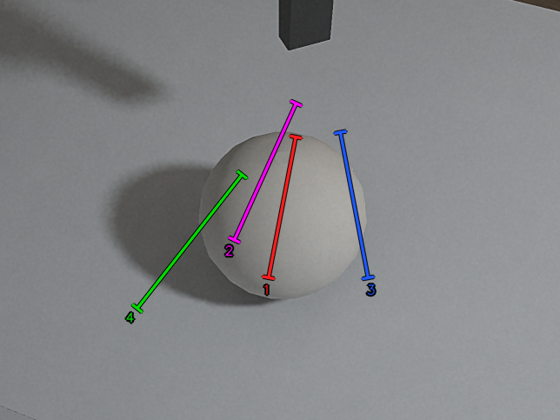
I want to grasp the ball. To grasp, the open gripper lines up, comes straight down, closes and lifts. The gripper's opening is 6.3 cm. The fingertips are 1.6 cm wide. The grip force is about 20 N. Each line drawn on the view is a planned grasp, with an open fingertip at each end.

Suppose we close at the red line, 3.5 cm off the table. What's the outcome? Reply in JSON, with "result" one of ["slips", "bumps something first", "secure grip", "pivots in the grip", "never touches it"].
{"result": "secure grip"}
